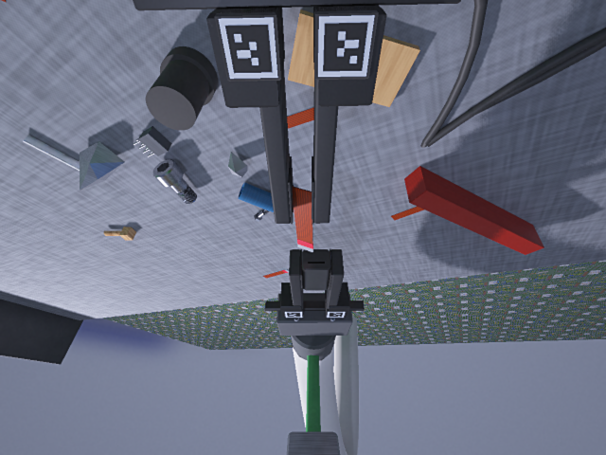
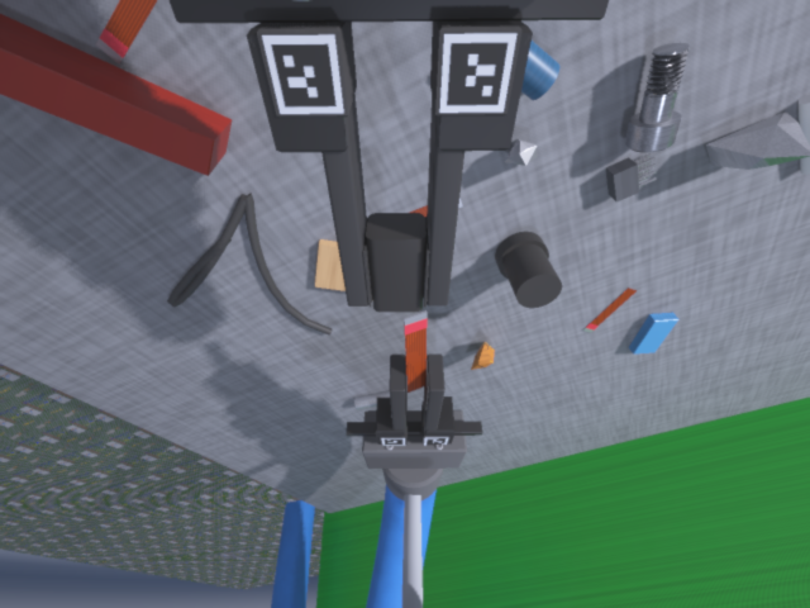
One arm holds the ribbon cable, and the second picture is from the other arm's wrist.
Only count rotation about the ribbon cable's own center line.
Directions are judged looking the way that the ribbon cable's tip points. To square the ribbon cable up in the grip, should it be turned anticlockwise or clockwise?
Anticlockwise
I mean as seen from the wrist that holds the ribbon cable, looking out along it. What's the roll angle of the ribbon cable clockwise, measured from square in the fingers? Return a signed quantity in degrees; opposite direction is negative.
23
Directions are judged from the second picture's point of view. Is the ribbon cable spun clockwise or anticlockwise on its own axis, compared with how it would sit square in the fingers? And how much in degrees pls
23° anticlockwise
